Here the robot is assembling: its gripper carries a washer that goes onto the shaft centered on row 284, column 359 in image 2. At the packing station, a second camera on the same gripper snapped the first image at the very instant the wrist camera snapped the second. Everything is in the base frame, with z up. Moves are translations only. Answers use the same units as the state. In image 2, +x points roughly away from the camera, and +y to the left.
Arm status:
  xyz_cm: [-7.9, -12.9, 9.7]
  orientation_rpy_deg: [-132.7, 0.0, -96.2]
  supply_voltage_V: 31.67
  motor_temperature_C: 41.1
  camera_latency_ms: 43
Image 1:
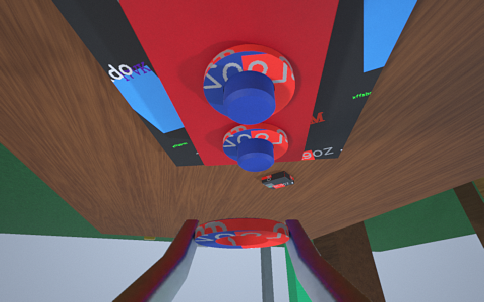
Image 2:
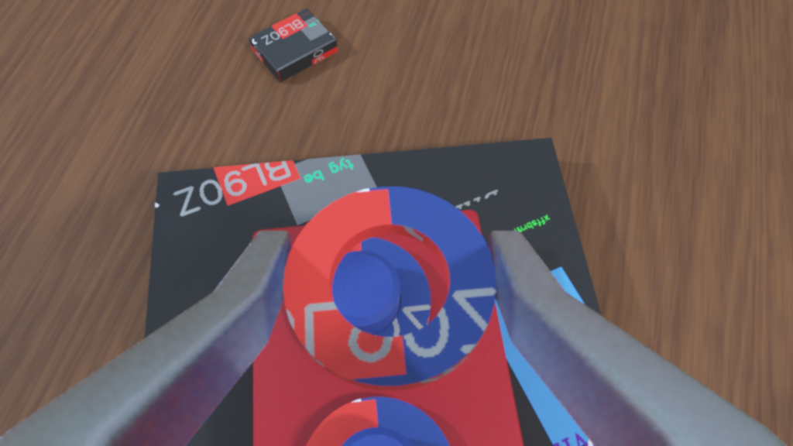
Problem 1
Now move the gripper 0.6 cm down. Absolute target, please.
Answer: [-7.9, -12.9, 9.1]
